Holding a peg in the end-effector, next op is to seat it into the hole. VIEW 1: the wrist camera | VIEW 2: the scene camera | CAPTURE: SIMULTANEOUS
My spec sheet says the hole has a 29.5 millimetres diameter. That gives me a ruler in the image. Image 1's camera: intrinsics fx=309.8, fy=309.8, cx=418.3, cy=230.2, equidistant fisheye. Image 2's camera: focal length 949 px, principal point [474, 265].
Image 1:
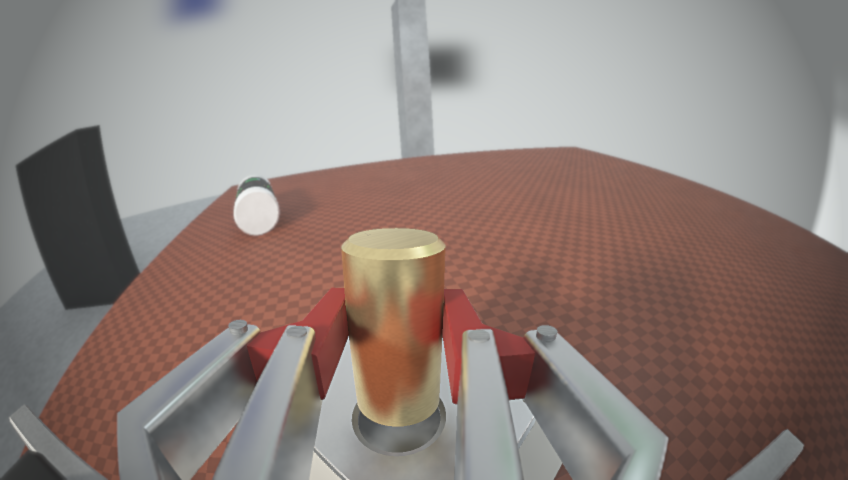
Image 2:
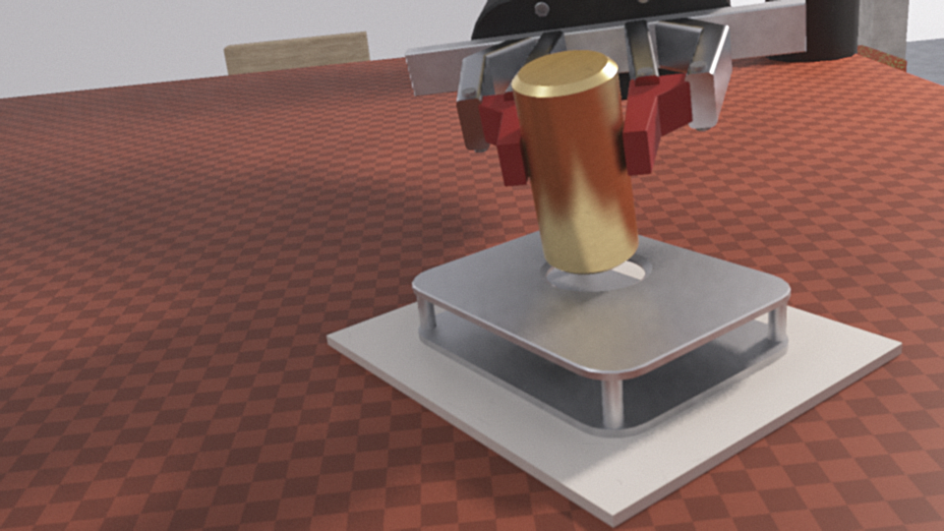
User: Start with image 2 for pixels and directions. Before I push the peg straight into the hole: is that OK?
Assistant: No. Tilt the peg's tail end 5 degrees right and 11 degrees away from the camera, pivoting on its tip. Move the peg 0.8 mm right and 2.0 mm away from the camera. Then slide it straight in.
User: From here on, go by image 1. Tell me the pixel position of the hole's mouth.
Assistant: [398, 415]
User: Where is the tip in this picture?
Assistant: [398, 401]
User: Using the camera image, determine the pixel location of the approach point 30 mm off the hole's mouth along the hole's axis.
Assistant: [387, 360]
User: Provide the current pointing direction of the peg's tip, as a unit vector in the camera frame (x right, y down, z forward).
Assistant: [0.00, 0.98, 0.21]
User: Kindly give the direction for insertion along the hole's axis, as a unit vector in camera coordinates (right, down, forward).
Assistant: [0.06, 0.92, 0.40]
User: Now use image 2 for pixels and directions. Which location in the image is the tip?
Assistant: [591, 252]
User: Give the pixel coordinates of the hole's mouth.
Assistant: [595, 269]
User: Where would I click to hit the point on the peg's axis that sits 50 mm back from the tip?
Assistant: [567, 94]
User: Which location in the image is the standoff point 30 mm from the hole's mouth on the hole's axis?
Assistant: [590, 172]
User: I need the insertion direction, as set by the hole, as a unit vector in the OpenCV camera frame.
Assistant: [0.09, 0.93, 0.37]
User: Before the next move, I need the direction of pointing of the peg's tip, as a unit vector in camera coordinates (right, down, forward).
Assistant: [0.20, 0.83, 0.52]
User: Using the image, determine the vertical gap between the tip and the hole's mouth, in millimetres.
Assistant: 6.3 mm
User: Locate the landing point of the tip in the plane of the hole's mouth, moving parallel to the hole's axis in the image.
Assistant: [592, 271]
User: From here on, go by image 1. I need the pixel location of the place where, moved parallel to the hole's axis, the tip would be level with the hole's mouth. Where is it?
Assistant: [400, 410]
